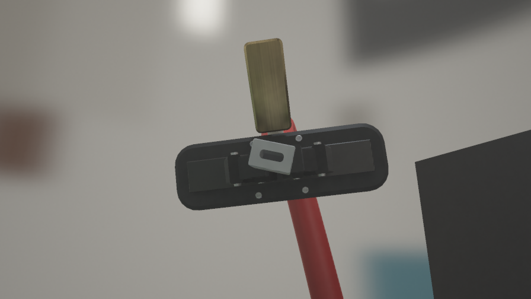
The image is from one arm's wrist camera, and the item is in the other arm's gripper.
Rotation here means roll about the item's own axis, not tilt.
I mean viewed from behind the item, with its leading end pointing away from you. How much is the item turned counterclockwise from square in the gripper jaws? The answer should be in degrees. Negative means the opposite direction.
19
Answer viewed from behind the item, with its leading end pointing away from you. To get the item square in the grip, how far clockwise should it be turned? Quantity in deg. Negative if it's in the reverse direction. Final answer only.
19
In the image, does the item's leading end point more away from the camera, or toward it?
toward
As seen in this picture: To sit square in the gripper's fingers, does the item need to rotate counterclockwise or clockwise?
counterclockwise
